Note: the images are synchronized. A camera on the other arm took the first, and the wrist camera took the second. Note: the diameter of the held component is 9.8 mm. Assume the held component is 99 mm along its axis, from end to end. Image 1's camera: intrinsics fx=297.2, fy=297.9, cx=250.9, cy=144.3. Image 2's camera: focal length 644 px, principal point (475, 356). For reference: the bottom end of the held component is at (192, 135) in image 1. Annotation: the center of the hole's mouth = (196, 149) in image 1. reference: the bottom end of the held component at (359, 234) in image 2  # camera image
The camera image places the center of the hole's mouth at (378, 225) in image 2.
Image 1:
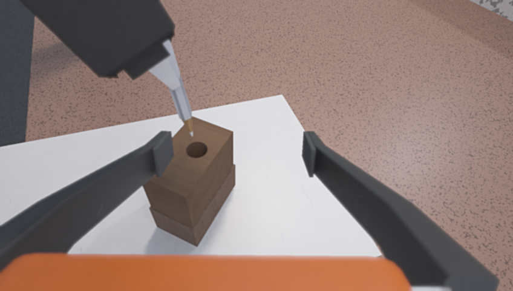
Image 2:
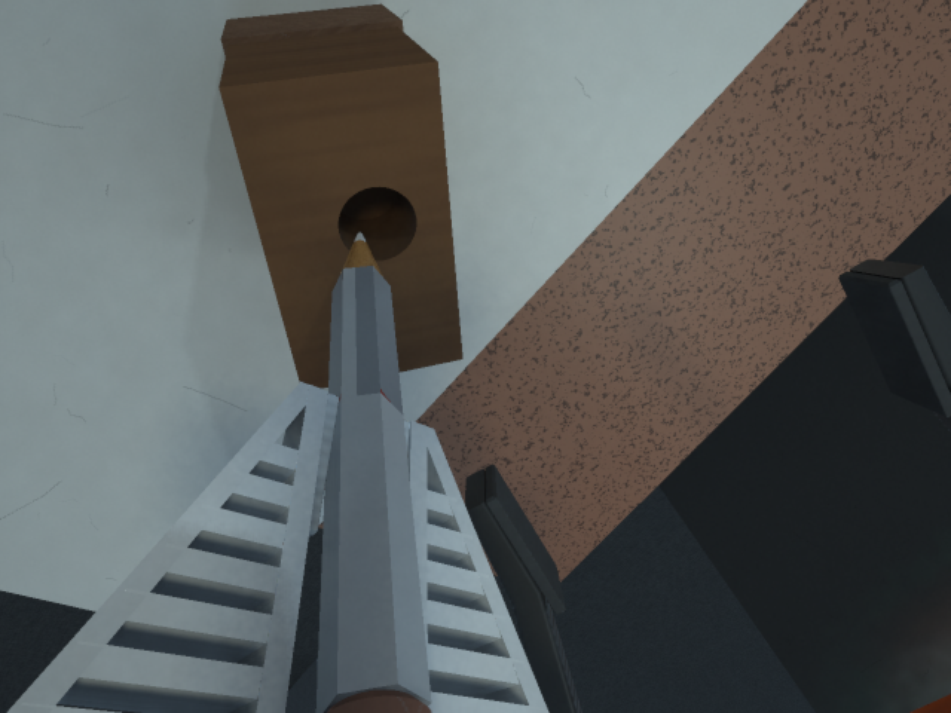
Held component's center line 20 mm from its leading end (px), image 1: (185, 115)
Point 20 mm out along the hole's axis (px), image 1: (194, 131)
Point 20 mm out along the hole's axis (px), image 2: (393, 267)
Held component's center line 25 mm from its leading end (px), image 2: (361, 304)
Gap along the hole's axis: 10 mm
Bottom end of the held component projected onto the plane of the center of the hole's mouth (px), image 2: (353, 215)
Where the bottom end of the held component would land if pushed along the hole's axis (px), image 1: (193, 144)

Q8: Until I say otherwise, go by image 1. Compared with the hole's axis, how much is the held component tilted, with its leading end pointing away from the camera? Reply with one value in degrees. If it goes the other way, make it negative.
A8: -2

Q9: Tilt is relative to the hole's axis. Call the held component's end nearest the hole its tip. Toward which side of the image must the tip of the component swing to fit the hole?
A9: Left

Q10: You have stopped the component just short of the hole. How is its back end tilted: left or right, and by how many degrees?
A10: Left, 7°

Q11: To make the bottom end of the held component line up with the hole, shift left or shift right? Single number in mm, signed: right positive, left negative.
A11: 2

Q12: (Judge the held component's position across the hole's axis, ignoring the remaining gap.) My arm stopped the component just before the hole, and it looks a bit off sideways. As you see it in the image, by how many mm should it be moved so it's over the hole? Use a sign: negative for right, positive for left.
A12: -2 mm

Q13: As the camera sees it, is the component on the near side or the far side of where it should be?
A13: the far side

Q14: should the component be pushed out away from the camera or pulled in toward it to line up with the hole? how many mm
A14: pulled in toward the camera, 5 mm

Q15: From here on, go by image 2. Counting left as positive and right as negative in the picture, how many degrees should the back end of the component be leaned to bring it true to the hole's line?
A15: -7°

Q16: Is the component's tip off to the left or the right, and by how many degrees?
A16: The right, 7°
